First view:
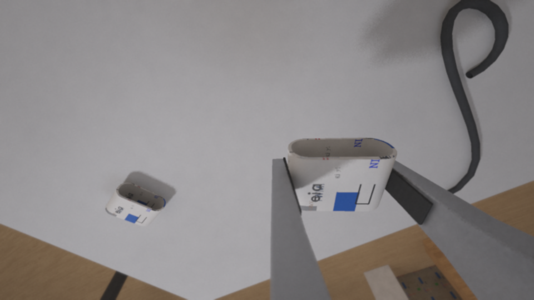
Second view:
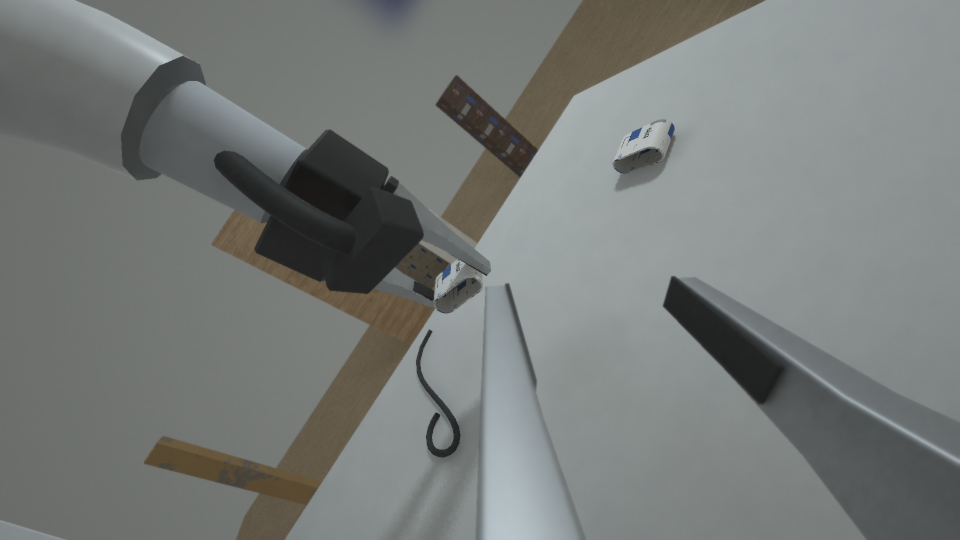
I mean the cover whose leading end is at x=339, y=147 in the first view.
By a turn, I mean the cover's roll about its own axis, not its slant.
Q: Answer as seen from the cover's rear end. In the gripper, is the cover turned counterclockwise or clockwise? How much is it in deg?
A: Counterclockwise, 7 degrees
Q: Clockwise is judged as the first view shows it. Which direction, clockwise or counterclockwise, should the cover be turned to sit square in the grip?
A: Counterclockwise
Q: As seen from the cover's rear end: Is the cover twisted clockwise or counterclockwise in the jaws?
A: Counterclockwise
